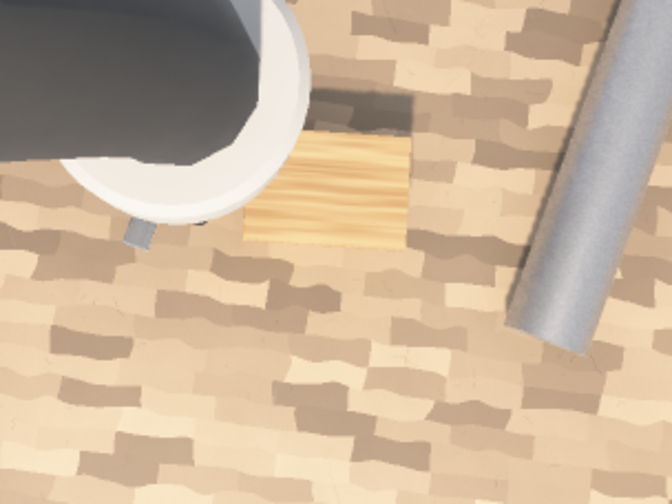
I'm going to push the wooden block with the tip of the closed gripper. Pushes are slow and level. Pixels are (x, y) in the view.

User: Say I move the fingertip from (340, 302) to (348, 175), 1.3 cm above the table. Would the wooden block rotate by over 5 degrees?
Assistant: Yes
